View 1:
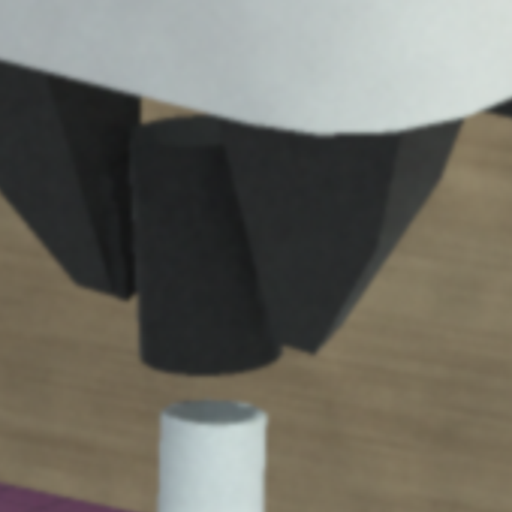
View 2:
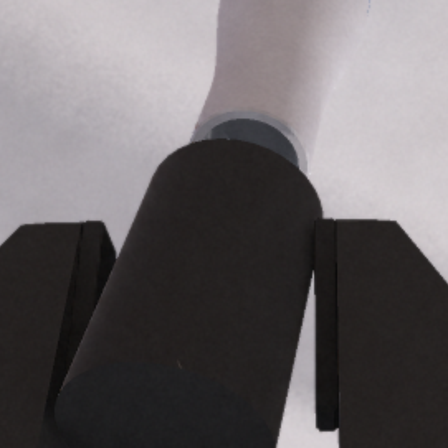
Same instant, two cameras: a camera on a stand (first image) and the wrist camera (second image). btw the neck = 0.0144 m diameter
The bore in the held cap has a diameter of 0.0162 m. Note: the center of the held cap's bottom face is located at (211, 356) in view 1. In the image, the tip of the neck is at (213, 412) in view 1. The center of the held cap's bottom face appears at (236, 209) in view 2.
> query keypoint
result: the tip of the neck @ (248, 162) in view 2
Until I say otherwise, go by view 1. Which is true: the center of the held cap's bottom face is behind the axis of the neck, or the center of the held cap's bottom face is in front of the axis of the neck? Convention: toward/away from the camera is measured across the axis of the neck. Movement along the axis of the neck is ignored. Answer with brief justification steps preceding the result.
View 1: leading end at (211, 356), neck at (213, 412)
View 2: leading end at (236, 209), neck at (248, 162)
Let g be the gap along the axis, d the offset away from view 1's camera, and s the offset to the right in view 1
s ≈ -0.6 mm
In view 1 it looks 7.6 mm out along the axis: 0.97 g + 0.25 d = 7.6
In view 2 it looks 0.2 mm across the axis (right is positive): -0.74 d + 0.67 s = 0.2
Solving: g = 8.0 mm, d = -0.8 mm
Final answer: In front
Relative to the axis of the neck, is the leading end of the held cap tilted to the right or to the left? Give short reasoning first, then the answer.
Leading end at (211, 356)
30 mm back along its center line: (203, 139)
If it were straight, that would be at (218, 137)
The difference has a component of 14.9 px to the left
At about 7.52 px/mm, that's 14.9 / 7.52 = 2.0 mm
Its tail end leans asin(2.0 / 30) = 4° that way, so its leading end points to the right
Final answer: Right
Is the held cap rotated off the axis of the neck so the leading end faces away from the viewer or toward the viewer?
Away
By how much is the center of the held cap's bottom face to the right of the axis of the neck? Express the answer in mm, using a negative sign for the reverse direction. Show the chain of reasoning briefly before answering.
Leading end at (211, 356), neck at (213, 412)
Gap along the axis ≈ 8.0 mm
Pushed straight on, it lands at (209, 413)
Its miss has a component of 4.2 px to the left
Scale that way ≈ 7.34 px/mm
Offset = 4.2 / 7.34 = 0.6 mm
Final answer: -0.6
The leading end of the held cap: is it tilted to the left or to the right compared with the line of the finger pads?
Right
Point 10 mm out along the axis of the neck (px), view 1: (215, 341)
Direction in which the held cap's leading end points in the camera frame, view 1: [0.03, 0.95, 0.31]
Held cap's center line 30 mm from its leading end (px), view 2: (168, 425)
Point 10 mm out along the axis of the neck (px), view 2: (233, 212)
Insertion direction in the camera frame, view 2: [0.09, -0.63, 0.77]
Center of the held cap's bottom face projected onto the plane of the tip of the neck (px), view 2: (248, 169)
